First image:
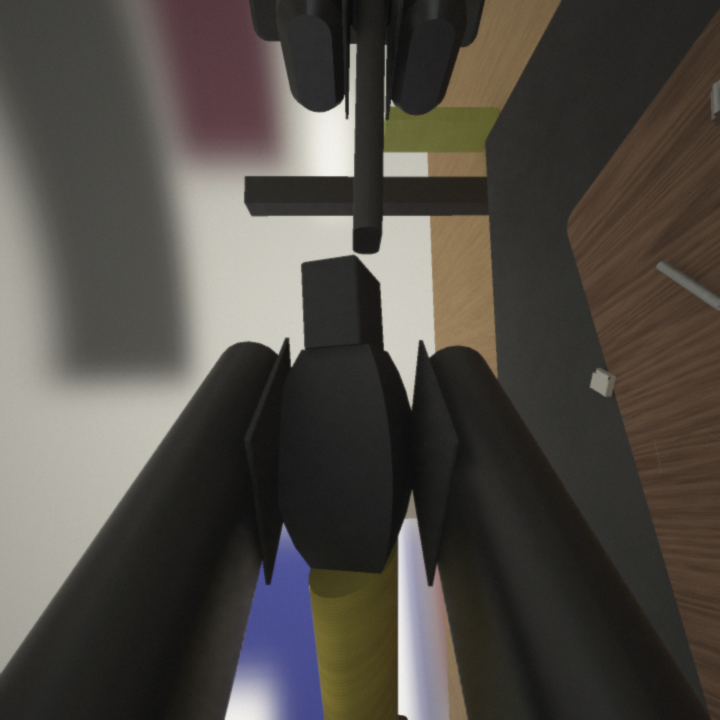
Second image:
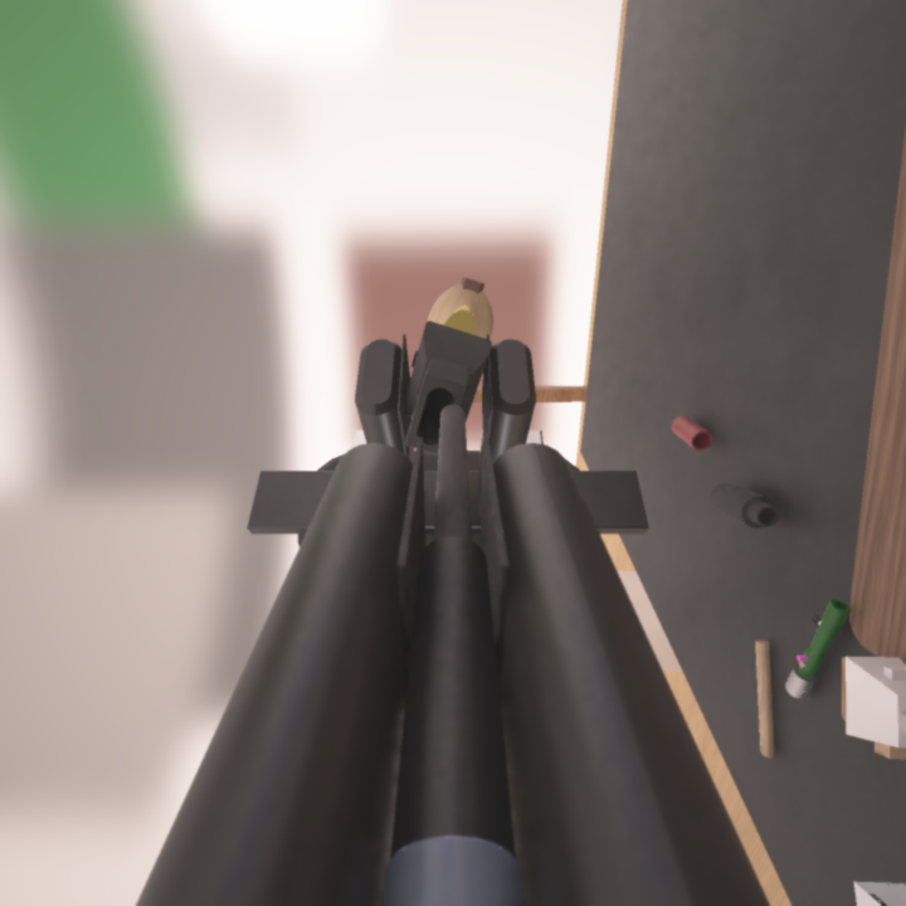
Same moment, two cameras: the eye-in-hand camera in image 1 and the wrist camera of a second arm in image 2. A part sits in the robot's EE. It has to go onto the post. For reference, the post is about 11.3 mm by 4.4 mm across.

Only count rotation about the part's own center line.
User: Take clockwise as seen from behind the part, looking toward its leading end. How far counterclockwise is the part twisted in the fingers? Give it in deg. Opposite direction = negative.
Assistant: 17

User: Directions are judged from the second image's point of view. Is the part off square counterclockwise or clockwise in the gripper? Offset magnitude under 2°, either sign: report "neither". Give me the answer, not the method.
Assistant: Clockwise

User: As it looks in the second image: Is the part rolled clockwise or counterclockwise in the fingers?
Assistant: Clockwise
